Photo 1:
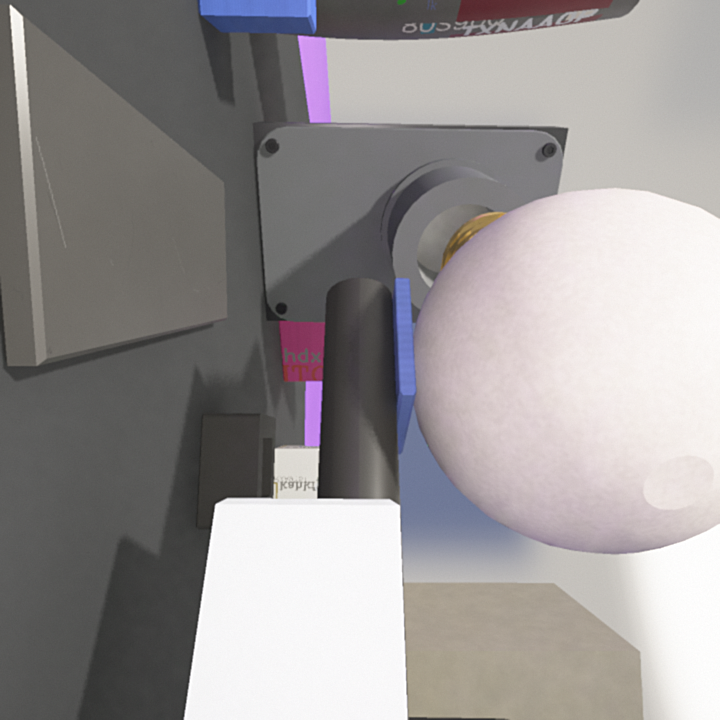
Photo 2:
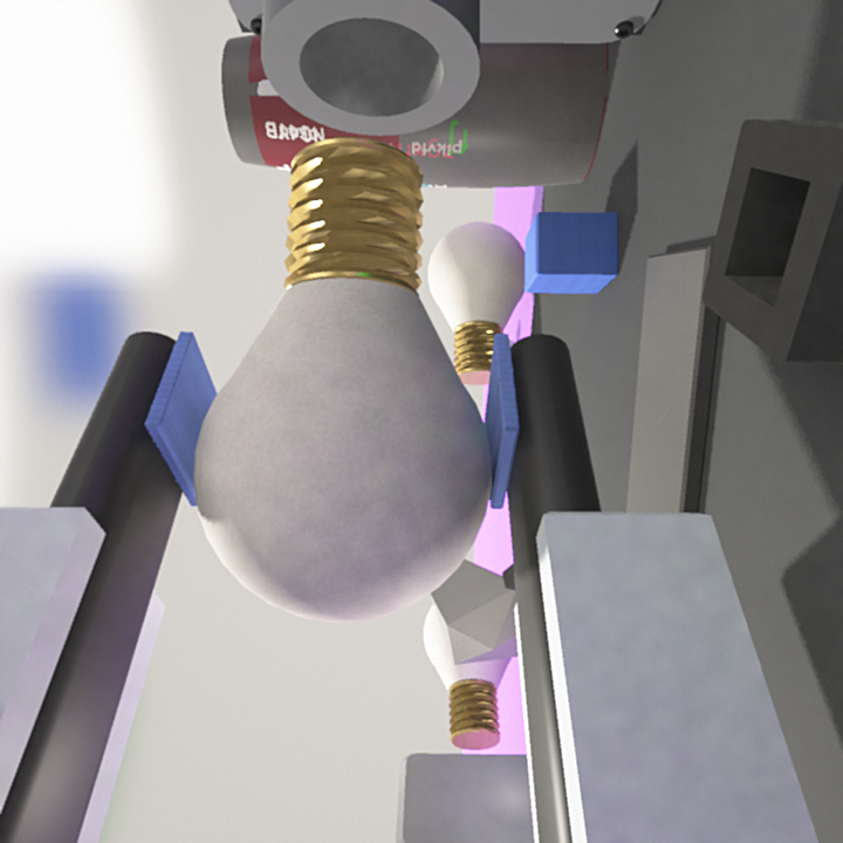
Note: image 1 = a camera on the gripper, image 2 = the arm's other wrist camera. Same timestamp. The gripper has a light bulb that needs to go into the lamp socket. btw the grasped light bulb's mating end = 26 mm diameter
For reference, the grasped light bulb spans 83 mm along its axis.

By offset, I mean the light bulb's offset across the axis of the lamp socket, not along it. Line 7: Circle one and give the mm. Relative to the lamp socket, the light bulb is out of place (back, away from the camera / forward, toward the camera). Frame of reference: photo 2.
Back, away from the camera, 3.1 mm
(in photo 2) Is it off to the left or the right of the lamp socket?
left
